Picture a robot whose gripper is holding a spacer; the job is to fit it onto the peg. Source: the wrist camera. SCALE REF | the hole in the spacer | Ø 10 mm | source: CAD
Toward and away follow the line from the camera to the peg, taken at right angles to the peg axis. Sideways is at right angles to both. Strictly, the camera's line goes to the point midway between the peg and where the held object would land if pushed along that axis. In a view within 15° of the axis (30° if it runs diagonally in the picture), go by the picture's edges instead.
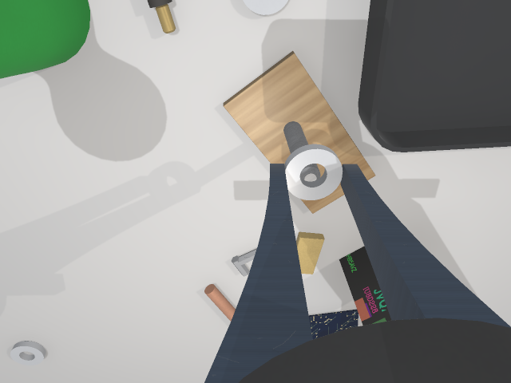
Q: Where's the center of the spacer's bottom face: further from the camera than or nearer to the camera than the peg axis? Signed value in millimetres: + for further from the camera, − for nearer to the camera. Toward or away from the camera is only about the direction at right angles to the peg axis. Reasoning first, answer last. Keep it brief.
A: Leading end at (311, 169), peg at (310, 178)
Gap along the axis ≈ 3.7 mm
Pushed straight on, it lands at (309, 165)
Its miss has a component of 13.2 px nearer to the camera
Scale that way ≈ 2.19 px/mm
Offset = 13.2 / 2.19 = 6.0 mm
So: -6.0
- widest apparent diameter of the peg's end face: 12 px
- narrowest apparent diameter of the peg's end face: 10 px
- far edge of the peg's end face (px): (312, 183)
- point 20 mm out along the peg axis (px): (321, 208)
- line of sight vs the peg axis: 33°
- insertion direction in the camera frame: [-0.07, -0.54, 0.84]
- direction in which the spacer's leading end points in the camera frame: [-0.05, -0.52, 0.85]
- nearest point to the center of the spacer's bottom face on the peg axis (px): (312, 183)
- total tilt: 2°
